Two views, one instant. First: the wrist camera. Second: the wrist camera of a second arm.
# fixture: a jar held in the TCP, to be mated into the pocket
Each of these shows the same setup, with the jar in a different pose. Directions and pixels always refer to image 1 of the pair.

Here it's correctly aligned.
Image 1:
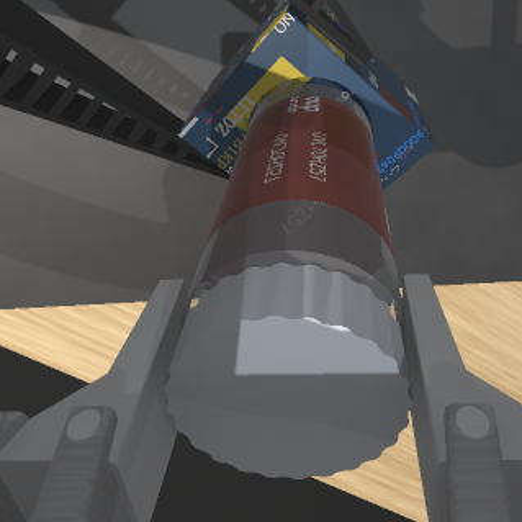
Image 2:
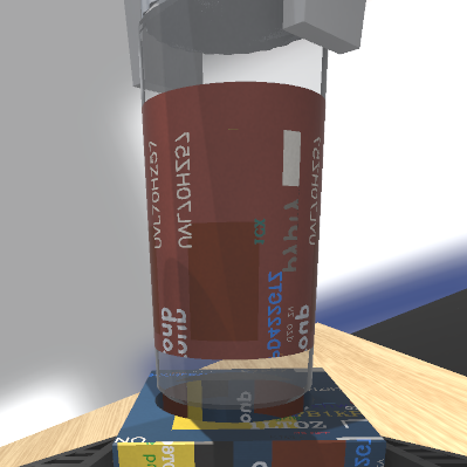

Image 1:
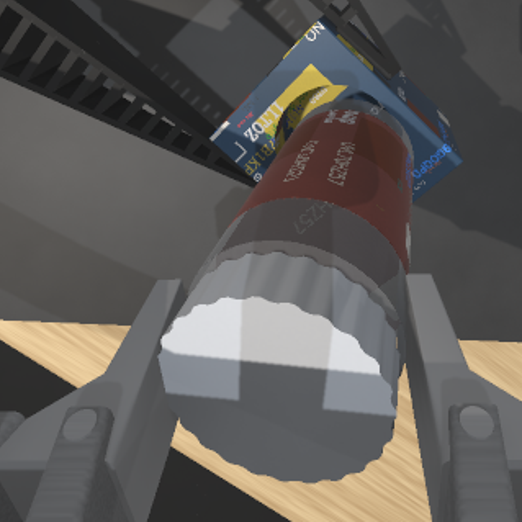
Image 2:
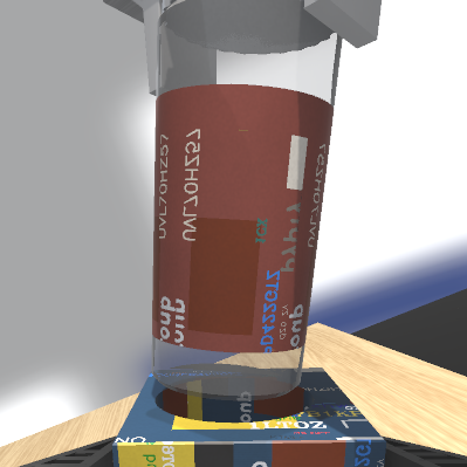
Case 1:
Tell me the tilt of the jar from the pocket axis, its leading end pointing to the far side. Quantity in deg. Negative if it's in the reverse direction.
-3

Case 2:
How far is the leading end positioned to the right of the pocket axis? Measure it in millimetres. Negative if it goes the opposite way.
6

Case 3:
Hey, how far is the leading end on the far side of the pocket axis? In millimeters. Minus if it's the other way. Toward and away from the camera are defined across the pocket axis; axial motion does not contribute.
1
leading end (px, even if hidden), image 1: (350, 156)
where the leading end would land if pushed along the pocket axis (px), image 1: (351, 152)

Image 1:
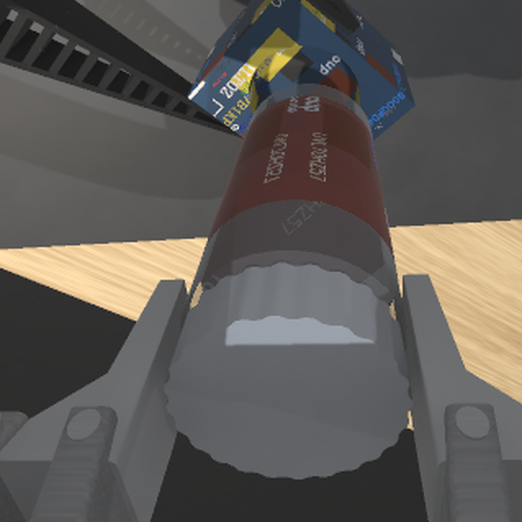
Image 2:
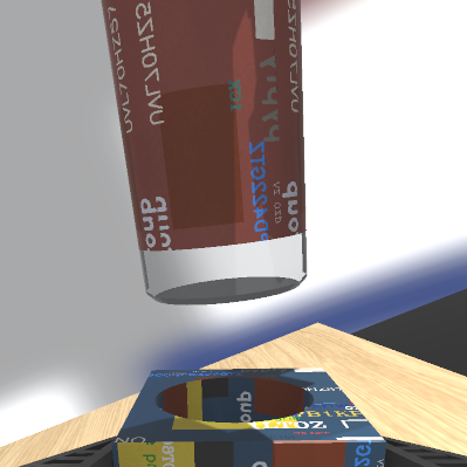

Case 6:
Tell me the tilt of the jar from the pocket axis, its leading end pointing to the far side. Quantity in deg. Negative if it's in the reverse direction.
7

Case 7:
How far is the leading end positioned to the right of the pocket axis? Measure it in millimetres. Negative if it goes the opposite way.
3

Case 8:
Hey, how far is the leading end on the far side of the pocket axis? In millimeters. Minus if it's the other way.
0
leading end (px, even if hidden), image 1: (309, 139)
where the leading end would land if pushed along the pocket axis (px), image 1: (312, 99)

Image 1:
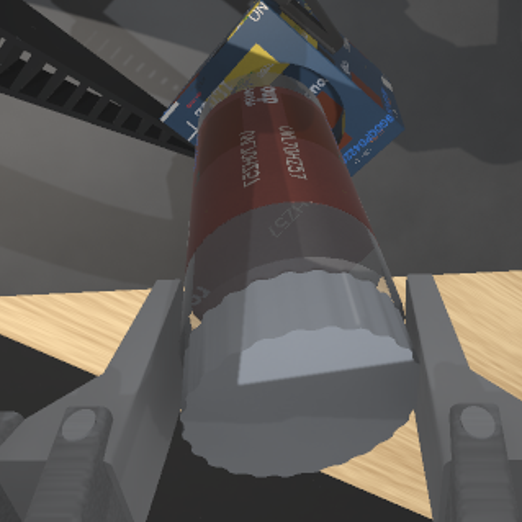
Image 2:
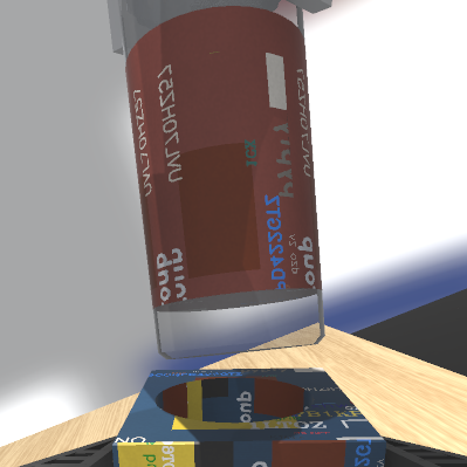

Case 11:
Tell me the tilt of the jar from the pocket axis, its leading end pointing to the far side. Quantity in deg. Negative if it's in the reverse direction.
-1

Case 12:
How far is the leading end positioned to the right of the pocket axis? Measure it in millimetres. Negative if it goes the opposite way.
-8

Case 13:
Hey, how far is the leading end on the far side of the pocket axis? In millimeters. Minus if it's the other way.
-2
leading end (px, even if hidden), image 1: (262, 128)
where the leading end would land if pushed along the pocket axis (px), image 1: (267, 111)

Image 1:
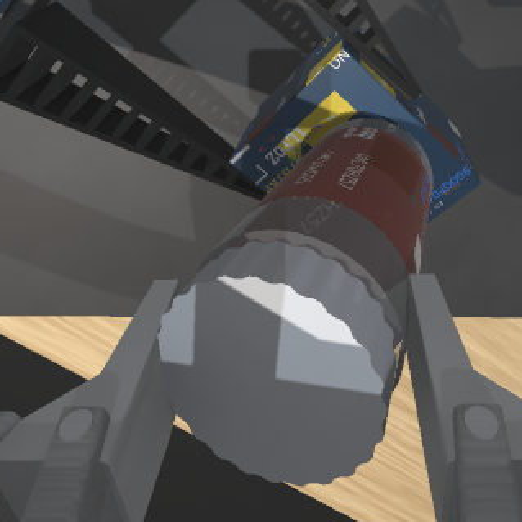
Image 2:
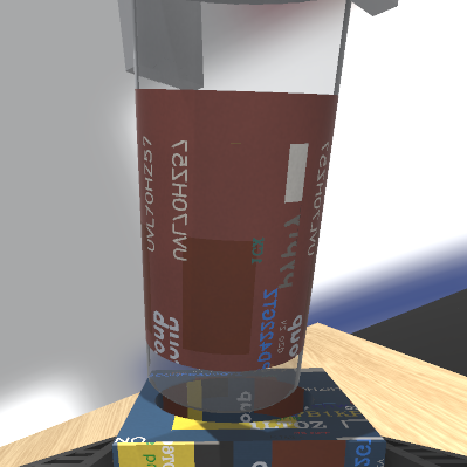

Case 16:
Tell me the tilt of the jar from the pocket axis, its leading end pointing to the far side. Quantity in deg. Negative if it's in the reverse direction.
8

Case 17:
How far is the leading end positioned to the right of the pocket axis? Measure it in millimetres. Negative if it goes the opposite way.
5

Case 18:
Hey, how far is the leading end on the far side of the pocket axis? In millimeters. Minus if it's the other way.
0
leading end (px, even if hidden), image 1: (370, 176)
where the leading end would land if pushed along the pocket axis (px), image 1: (370, 169)
